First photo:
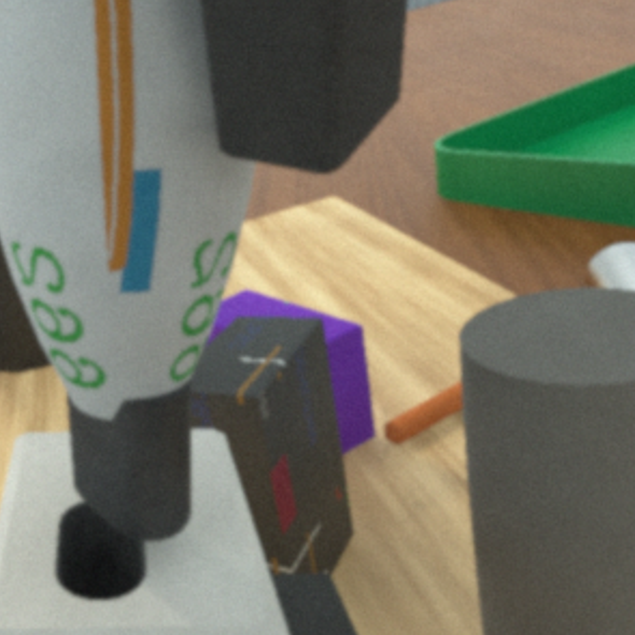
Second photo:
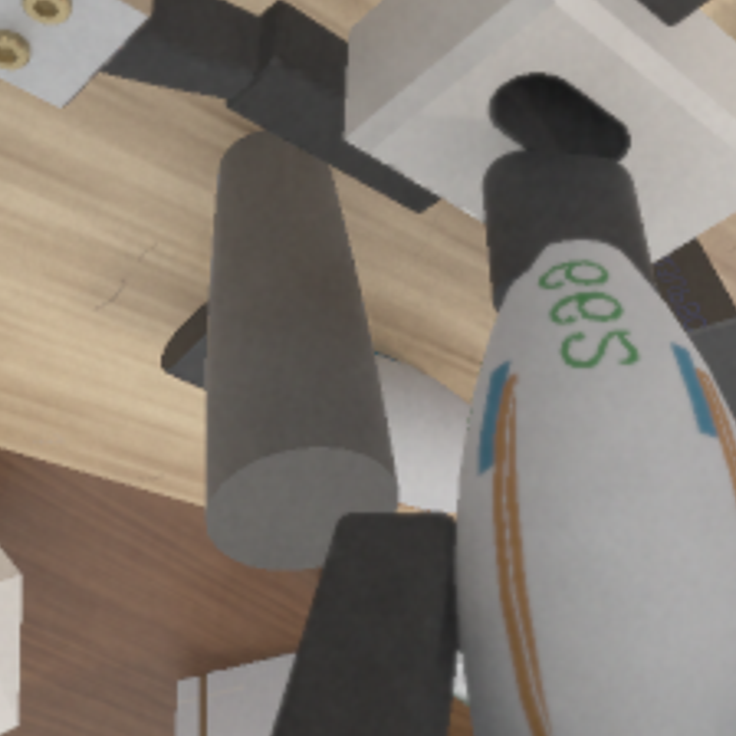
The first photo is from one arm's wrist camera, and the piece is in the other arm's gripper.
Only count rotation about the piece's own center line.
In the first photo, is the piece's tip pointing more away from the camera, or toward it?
Away
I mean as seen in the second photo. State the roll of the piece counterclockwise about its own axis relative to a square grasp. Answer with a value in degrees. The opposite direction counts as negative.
-17
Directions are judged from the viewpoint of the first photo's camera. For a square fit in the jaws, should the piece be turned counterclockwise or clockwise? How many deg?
Counterclockwise, 17°
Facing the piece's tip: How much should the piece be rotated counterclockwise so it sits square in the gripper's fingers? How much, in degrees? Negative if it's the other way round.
-17
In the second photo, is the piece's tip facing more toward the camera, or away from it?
Away
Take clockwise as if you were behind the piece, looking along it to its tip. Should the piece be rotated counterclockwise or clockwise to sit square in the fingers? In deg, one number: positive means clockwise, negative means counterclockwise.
-17
